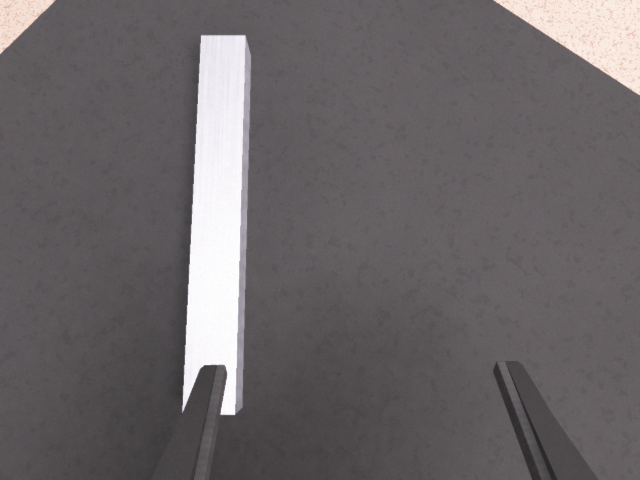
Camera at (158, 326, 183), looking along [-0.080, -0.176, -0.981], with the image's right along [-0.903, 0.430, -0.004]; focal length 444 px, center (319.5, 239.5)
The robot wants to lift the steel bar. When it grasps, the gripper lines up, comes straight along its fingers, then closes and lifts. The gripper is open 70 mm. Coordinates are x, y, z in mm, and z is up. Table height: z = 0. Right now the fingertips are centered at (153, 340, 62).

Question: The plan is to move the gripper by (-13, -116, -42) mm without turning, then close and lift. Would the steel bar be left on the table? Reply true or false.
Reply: true

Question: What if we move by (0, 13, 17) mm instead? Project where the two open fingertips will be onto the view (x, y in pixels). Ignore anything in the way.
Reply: (234, 430) and (552, 426)

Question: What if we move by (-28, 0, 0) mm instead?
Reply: (324, 321) and (586, 317)

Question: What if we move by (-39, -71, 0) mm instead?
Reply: (255, 86) and (490, 83)

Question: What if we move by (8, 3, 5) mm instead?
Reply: (197, 396) and (479, 393)

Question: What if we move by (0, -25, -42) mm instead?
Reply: (224, 294) and (416, 291)
